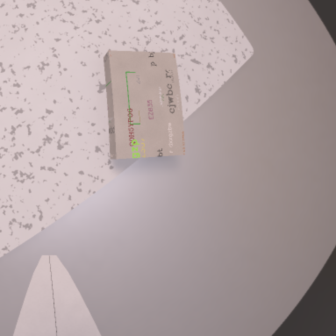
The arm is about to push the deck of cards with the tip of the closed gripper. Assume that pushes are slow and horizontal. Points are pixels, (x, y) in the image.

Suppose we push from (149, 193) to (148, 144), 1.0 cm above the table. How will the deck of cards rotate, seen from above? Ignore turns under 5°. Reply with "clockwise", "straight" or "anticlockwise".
straight
